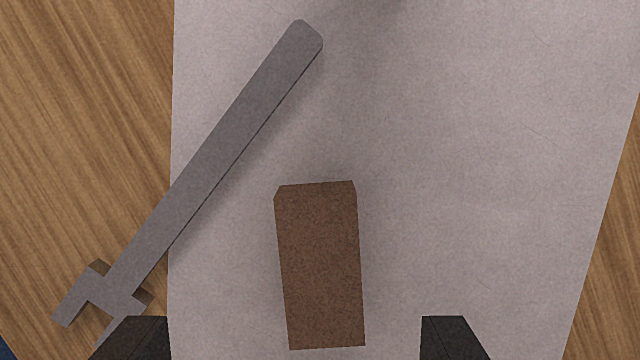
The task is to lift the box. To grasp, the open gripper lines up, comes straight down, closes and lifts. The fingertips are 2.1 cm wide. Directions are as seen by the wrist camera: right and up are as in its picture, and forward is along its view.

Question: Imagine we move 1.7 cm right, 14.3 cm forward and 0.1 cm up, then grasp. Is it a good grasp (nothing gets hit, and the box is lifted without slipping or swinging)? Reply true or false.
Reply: true
